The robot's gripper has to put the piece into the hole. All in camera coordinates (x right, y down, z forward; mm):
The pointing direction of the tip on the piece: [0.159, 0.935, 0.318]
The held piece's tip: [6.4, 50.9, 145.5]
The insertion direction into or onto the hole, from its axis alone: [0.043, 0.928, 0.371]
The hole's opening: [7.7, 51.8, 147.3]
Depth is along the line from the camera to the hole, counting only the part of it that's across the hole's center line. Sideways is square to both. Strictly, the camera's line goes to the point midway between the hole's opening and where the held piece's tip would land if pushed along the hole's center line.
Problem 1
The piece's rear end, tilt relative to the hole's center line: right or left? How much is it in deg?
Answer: Left, 7°
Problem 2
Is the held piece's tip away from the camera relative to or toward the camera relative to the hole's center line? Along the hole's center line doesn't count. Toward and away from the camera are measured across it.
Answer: Toward
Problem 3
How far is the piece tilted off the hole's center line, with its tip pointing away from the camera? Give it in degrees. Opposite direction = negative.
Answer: -3
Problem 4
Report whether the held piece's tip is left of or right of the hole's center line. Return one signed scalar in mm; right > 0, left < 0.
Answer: -1
